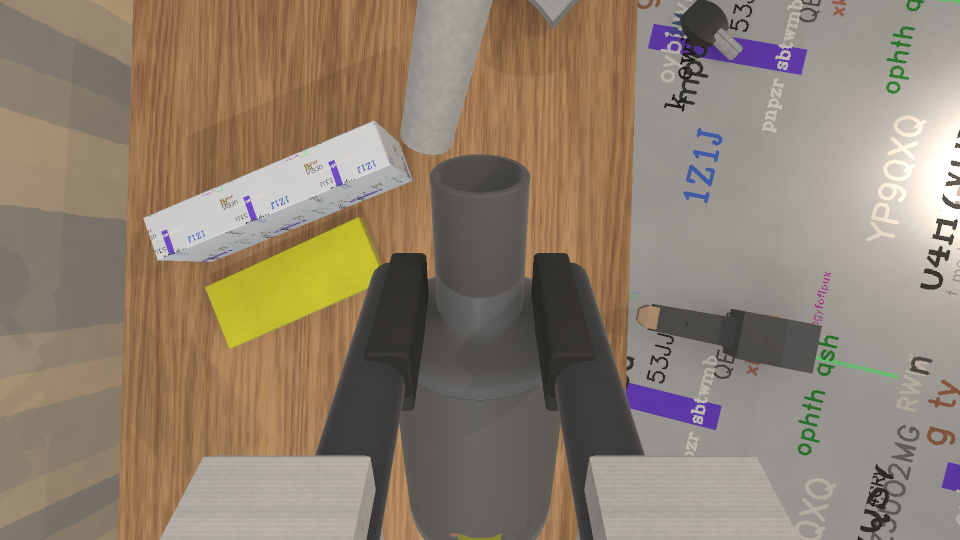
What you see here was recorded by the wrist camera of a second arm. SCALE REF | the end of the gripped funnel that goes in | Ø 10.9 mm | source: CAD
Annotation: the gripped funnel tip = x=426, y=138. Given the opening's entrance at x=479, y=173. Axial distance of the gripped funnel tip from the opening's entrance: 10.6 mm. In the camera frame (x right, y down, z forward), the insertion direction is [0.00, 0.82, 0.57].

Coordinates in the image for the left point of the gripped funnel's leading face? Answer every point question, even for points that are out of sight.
x=400, y=133
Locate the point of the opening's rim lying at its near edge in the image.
x=482, y=192
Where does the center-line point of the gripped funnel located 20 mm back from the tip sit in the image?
x=450, y=18
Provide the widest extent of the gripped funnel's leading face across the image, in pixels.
53 px
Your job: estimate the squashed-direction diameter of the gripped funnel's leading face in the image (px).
30 px
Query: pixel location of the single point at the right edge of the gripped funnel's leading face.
x=452, y=142
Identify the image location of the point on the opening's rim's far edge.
x=478, y=156
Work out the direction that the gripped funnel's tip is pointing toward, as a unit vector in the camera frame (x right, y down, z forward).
[-0.24, 0.65, 0.72]
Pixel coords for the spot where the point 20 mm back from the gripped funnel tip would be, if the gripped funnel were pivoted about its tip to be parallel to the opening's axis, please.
x=418, y=5
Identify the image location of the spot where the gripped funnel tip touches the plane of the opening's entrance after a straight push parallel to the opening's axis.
x=429, y=196
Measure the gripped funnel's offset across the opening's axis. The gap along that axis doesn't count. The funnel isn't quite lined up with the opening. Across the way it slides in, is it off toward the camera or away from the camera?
toward
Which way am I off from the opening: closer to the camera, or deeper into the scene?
Closer to the camera.
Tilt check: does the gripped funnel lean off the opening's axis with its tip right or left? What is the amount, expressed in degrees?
left, 13°
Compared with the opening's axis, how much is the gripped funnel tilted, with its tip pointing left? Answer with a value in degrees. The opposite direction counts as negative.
13
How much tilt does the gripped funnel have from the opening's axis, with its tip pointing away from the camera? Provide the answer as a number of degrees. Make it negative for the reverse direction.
14
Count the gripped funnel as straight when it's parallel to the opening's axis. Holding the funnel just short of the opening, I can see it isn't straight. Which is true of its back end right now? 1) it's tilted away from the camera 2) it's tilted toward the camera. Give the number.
2
